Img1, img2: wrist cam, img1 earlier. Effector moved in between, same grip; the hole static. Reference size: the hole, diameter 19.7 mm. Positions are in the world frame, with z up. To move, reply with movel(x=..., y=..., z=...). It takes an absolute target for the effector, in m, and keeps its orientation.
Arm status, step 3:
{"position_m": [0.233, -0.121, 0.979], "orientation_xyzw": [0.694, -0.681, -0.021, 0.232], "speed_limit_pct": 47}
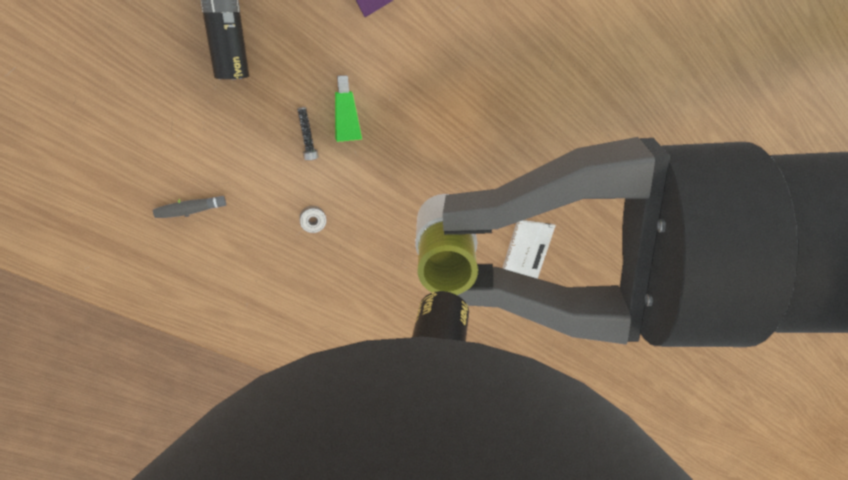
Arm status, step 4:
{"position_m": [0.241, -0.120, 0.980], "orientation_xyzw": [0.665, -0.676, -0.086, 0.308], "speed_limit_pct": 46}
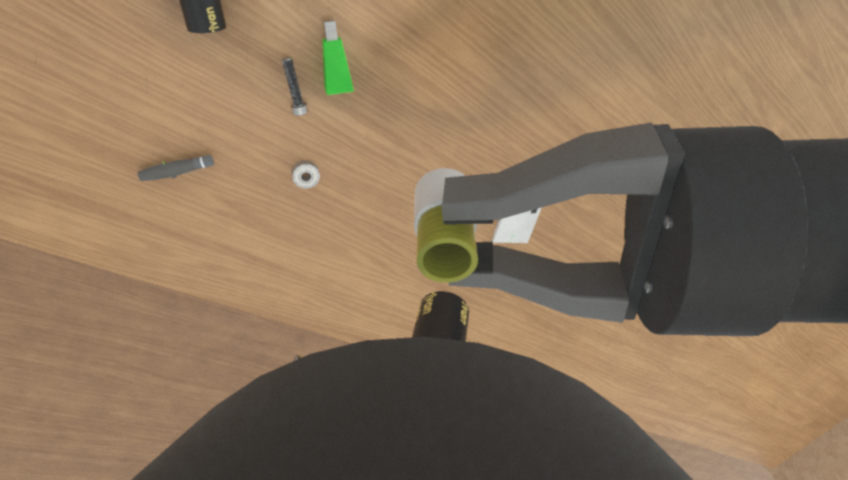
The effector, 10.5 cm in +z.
movel(x=0.241, y=-0.120, z=1.085)
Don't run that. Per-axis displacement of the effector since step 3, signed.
[0.008, 0.001, 0.001]
